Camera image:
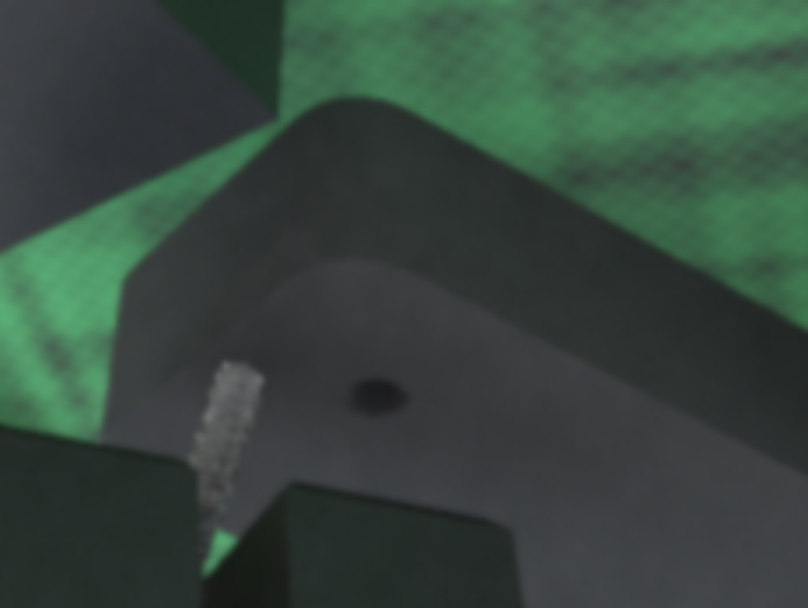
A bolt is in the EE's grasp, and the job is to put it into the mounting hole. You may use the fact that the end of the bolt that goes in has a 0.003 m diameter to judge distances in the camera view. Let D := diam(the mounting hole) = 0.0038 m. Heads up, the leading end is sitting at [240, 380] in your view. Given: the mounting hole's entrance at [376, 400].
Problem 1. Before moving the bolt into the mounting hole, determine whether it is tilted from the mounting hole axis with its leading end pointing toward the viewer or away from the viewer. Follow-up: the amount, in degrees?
8° away

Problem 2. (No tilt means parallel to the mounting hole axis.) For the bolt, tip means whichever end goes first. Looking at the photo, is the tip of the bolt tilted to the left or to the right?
To the right.

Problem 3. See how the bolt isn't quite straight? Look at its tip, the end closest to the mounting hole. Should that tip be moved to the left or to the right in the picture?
Left

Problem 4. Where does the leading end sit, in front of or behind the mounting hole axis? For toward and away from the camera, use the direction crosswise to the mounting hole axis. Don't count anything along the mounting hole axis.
In front

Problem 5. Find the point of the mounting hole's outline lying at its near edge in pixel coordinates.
[378, 382]

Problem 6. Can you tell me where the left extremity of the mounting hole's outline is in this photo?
[347, 398]

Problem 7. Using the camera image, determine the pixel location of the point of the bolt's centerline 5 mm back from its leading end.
[220, 440]

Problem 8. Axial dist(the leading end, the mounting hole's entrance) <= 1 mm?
Yes

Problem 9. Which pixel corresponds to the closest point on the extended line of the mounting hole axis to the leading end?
[376, 412]

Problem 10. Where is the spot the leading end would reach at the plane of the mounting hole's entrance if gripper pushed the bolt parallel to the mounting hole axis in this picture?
[241, 367]
